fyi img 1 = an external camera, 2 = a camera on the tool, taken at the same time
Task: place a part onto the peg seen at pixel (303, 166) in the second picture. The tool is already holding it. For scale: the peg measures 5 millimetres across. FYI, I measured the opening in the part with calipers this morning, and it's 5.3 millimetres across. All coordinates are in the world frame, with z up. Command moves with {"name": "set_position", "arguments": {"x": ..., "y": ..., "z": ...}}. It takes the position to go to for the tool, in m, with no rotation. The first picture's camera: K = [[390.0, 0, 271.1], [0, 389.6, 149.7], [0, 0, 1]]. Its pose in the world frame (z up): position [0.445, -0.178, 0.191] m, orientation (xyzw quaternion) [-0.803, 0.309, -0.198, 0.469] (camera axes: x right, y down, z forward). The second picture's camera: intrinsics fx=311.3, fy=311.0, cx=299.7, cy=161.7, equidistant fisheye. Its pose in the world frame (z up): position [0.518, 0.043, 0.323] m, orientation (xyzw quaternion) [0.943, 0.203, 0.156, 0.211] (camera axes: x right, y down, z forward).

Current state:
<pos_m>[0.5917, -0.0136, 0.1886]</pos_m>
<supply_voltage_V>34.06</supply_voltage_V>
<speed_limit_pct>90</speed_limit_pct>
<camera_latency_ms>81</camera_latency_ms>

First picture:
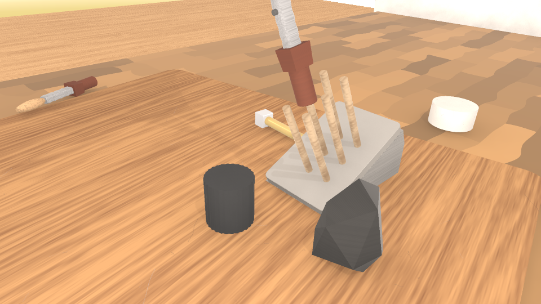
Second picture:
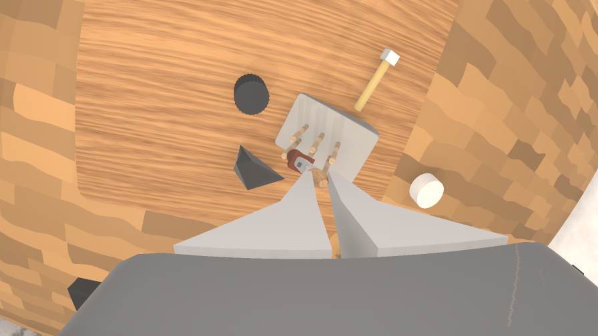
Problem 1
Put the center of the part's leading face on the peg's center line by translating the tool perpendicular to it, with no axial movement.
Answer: {"name": "set_position", "arguments": {"x": 0.6010, "y": -0.0181, "z": 0.1931}}
